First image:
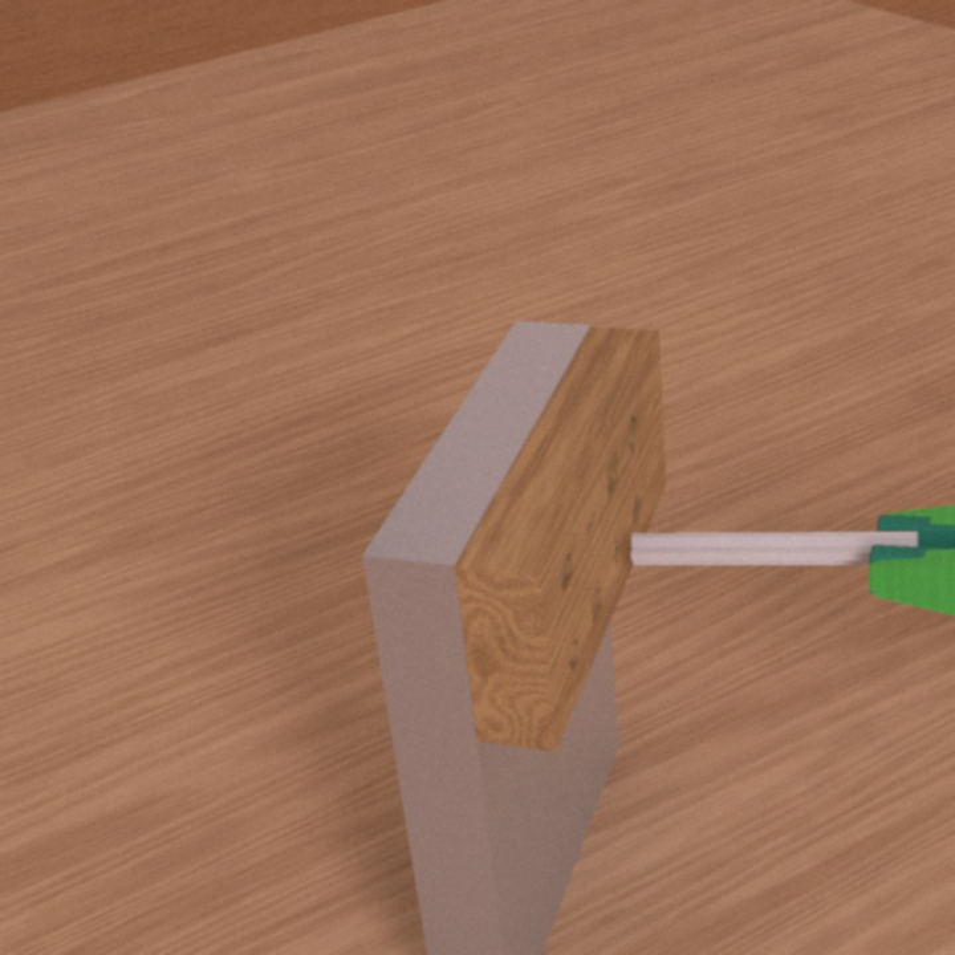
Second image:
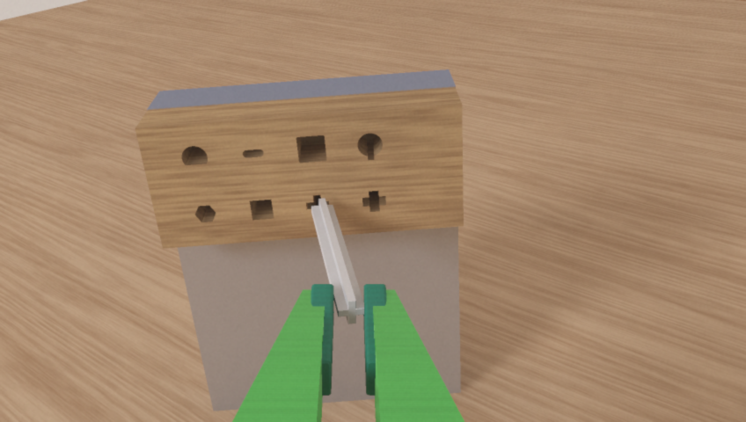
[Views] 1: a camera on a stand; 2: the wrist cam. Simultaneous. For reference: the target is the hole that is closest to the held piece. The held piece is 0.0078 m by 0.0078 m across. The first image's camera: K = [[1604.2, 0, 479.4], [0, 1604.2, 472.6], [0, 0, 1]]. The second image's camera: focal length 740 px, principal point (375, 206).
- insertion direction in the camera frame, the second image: [-0.04, -0.46, 0.89]
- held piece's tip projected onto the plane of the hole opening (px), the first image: (618, 547)
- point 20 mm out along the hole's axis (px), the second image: (316, 232)
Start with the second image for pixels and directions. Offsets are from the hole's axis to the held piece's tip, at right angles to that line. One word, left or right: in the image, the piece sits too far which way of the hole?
right
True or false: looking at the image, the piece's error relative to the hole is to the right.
True
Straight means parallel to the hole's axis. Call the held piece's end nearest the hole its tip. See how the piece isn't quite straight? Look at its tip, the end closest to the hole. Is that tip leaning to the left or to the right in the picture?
Left
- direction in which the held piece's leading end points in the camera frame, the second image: [-0.19, -0.43, 0.88]
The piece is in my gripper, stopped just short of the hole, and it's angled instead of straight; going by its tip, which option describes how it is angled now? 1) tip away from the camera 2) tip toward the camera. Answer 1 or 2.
1
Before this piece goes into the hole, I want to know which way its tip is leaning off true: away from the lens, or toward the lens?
Away from the lens
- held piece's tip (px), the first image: (632, 549)
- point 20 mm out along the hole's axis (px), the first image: (697, 561)
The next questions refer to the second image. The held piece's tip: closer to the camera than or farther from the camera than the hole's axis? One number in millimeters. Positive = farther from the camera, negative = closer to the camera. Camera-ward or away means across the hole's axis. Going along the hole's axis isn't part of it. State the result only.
-0.9
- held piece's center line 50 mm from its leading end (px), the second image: (342, 279)
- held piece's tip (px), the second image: (322, 208)
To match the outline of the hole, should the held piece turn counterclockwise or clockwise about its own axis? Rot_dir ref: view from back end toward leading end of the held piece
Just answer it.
counterclockwise
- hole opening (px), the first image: (617, 553)
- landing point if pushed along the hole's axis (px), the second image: (322, 203)
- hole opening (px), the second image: (318, 205)
